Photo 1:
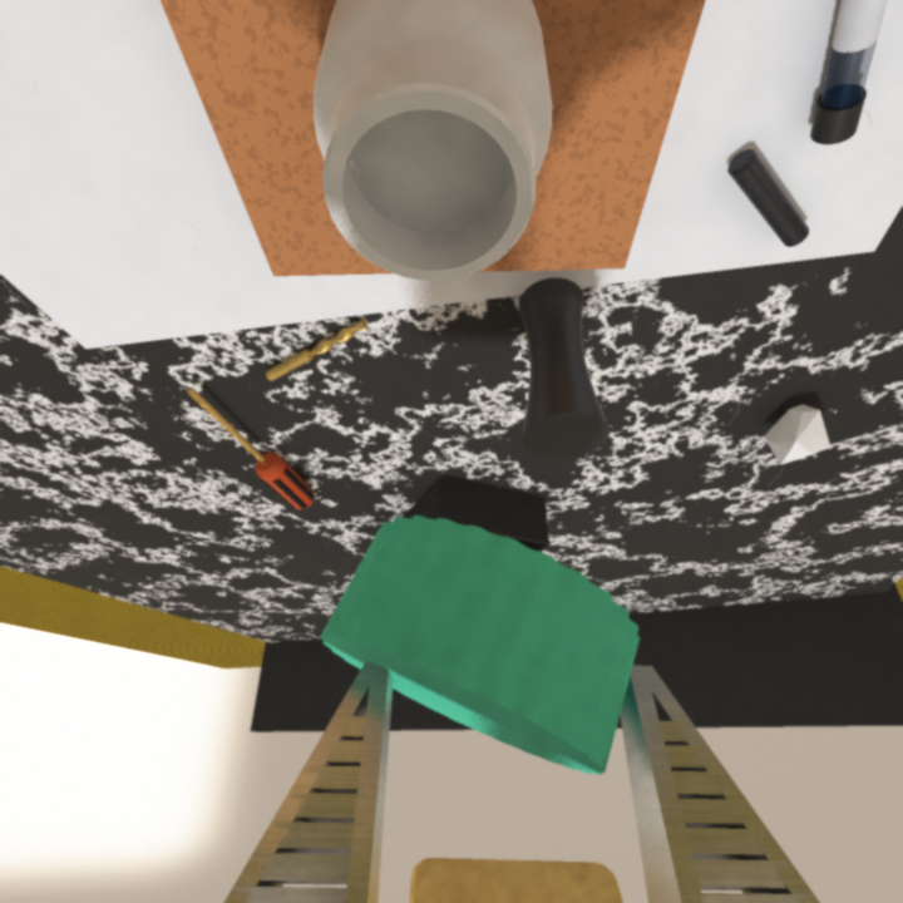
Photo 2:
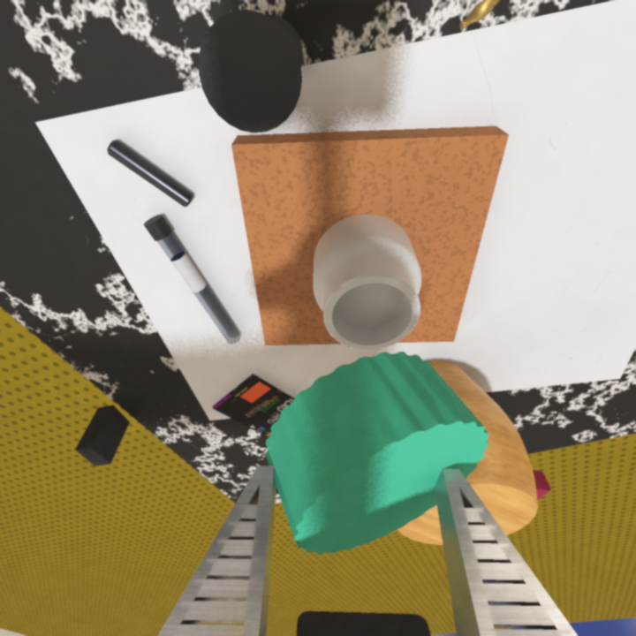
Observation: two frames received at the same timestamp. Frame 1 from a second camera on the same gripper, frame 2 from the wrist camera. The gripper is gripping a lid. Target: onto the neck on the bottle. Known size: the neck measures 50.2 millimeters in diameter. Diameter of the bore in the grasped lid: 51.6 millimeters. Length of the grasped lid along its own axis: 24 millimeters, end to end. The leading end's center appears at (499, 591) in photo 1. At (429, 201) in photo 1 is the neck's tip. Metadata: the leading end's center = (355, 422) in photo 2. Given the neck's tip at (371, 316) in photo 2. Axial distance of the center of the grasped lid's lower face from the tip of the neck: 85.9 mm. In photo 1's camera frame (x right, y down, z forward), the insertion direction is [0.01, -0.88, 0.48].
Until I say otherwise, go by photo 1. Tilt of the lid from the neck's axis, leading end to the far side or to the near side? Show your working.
If it were straight, the lid would be seen about 74° from end-on
It's seen about 72° from end-on
Its back end leans 74 - 72 = 2° to the near side, so its leading end points to the far side
So: Far side

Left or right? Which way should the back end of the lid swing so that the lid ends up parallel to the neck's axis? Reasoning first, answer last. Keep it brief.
Leading end at (499, 591)
20 mm back along its center line: (461, 686)
If it were straight, that would be at (503, 696)
The difference has a component of 41.5 px left
At about 5.31 px/mm, that's 41.5 / 5.31 = 7.8 mm
Its back end leans asin(7.8 / 20) = 23° that way, so its leading end points right
So: Right

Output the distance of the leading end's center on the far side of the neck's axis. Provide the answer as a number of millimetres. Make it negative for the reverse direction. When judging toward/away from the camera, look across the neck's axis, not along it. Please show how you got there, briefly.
Photo 1: leading end at (499, 591), neck at (429, 201)
Photo 2: leading end at (355, 422), neck at (371, 316)
Let g be the gap along the axis, d the offset away from photo 1's camera, and s the offset to the right in photo 1
s ≈ 15.7 mm
In photo 1 it looks 71.0 mm out along the axis: 0.58 g + 0.81 d - 0.08 s = 71.0
In photo 2 it looks 30.5 mm out along the axis: 0.63 g - 0.76 d - 0.16 s = 30.5
Solving: g = 85.9 mm, d = 27.7 mm
So: 27.7
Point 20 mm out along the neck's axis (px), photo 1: (426, 259)
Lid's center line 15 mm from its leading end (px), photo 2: (380, 465)
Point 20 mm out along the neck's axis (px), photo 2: (375, 342)
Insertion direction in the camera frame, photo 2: [0.01, -0.65, 0.76]
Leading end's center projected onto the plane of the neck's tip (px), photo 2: (343, 270)
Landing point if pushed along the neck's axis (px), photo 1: (490, 291)

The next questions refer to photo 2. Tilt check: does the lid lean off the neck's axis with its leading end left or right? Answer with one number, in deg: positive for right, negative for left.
-22

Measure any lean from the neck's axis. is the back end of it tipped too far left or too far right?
right
